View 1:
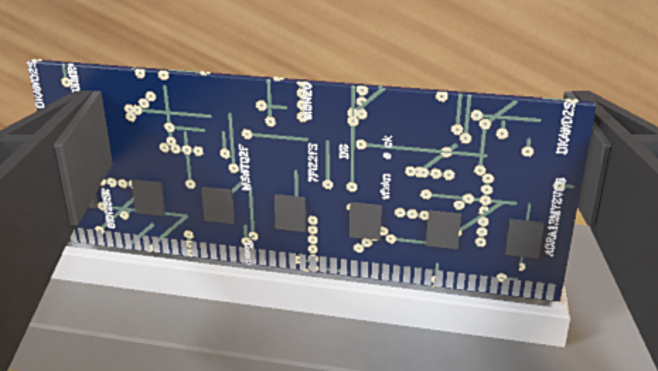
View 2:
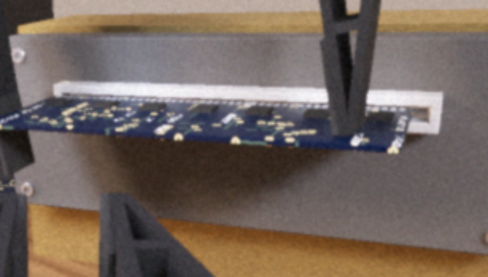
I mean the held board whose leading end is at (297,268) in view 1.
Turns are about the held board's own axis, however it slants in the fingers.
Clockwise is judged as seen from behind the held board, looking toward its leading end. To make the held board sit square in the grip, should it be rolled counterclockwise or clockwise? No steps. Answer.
counterclockwise
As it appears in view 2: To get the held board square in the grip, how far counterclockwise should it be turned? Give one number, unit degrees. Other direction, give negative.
+10.8
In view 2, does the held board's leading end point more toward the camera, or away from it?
away
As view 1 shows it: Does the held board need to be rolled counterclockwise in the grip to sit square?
yes
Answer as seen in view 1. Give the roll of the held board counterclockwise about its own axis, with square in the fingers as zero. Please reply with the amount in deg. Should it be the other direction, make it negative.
-10.8
